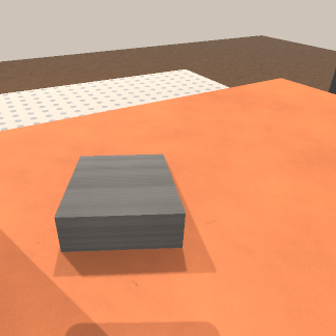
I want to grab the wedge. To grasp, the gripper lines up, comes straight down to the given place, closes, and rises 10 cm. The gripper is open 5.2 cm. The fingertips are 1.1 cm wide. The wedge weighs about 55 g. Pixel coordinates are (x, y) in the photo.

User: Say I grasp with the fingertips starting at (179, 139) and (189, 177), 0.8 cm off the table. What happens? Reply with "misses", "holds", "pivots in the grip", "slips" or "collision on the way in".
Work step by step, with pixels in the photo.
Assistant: Way in: clear.
Between the pads: nothing. They close 0.6 cm to the side of it.
Answer: misses
